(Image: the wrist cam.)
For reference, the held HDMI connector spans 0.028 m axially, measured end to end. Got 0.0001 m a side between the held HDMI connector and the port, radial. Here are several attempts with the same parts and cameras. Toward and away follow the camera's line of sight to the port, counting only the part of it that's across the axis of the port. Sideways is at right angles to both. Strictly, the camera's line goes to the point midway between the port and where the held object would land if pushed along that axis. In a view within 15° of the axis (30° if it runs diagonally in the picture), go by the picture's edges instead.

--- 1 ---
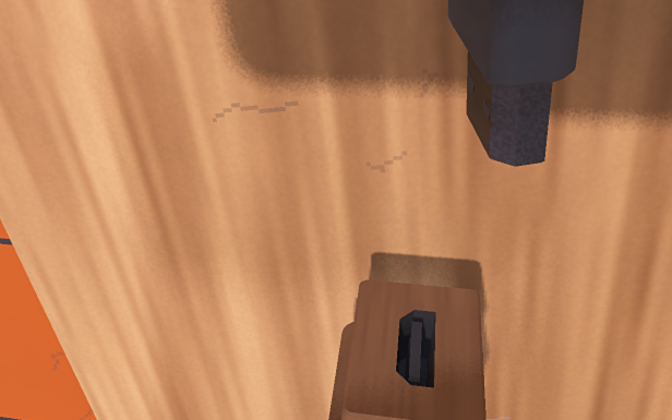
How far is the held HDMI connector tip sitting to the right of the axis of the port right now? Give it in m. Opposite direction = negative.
0.0048

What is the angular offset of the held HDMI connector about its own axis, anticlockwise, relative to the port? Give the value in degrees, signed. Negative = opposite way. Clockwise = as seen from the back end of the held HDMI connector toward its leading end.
11

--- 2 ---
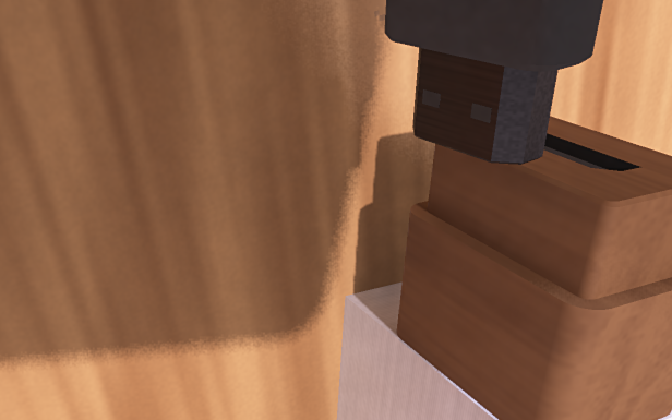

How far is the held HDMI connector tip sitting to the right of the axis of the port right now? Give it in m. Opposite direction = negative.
-0.0101

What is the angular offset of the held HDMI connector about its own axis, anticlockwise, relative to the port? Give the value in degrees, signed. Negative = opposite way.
8

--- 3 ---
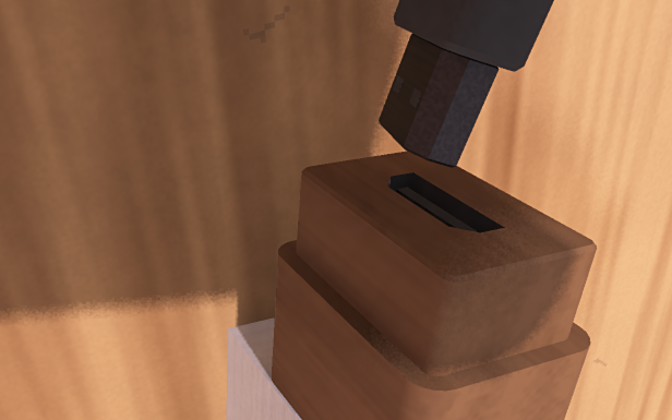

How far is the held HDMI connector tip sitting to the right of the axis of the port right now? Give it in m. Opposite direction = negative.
-0.0033

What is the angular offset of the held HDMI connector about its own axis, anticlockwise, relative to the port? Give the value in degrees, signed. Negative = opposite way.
-22

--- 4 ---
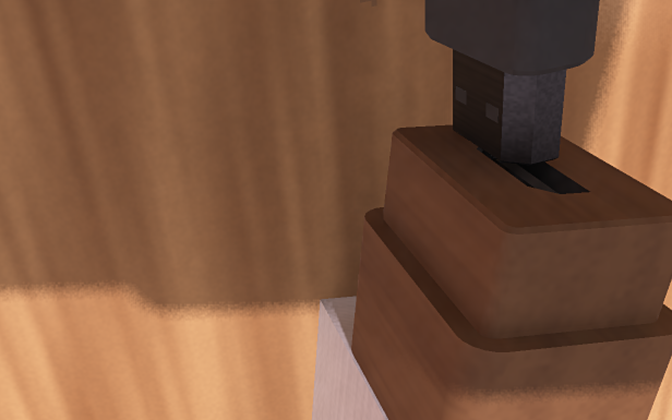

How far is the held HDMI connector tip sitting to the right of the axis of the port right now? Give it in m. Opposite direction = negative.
-0.0029

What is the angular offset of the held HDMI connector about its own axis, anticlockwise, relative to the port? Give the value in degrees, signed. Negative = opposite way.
2

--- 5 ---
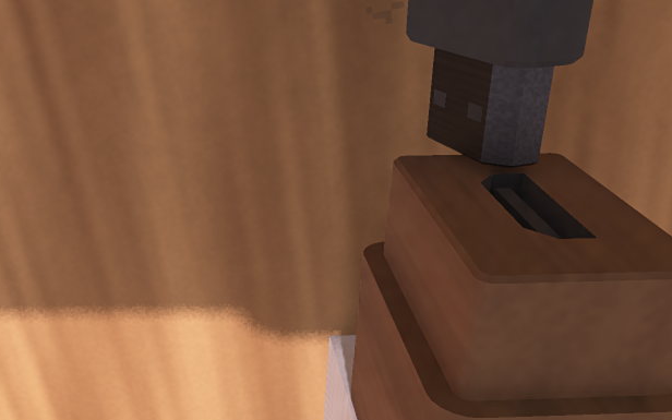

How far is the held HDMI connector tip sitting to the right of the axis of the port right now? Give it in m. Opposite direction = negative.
-0.0055

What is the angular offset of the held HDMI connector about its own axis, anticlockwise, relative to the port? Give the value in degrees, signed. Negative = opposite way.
14
